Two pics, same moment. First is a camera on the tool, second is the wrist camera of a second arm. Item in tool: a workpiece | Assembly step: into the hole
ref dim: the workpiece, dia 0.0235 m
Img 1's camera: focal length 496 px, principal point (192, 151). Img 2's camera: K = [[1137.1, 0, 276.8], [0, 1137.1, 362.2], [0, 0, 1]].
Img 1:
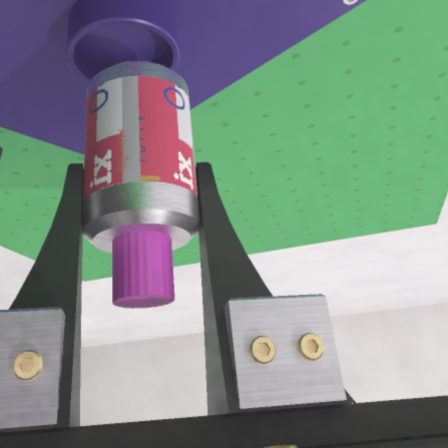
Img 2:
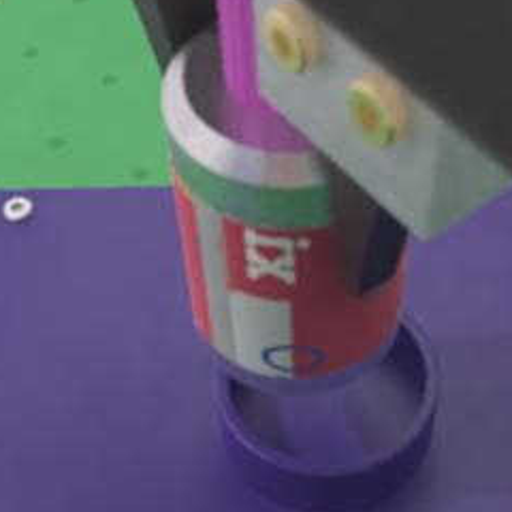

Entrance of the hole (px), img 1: (124, 58)
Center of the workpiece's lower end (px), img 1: (137, 87)
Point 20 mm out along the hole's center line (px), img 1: (124, 128)
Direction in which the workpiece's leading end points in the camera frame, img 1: [-0.07, -0.88, 0.47]
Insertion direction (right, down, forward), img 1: [-0.07, -0.88, 0.47]
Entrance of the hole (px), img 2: (326, 374)
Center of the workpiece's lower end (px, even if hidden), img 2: (297, 318)
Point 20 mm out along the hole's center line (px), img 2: (328, 274)
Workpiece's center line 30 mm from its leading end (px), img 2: (292, 133)
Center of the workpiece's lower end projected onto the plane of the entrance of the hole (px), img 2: (298, 365)
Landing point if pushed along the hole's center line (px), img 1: (137, 54)

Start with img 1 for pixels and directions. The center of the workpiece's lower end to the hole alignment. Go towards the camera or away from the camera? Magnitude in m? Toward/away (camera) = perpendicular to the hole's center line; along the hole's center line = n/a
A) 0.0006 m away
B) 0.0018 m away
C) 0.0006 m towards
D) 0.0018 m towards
B

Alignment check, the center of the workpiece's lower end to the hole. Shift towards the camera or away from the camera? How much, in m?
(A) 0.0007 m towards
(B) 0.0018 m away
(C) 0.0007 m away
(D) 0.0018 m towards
B

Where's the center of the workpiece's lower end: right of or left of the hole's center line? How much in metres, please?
Right, 0.0032 m

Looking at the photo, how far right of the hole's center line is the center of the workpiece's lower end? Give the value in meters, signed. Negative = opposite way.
+0.0032
